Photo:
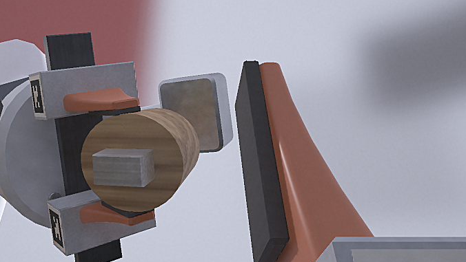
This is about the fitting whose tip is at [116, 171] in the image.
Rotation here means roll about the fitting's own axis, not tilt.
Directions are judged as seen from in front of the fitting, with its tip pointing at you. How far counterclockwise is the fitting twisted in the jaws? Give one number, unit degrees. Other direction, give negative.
-6
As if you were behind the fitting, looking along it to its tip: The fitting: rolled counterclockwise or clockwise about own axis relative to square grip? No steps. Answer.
Counterclockwise
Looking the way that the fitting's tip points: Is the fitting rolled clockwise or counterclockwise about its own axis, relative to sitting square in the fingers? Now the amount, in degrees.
Counterclockwise, 6°
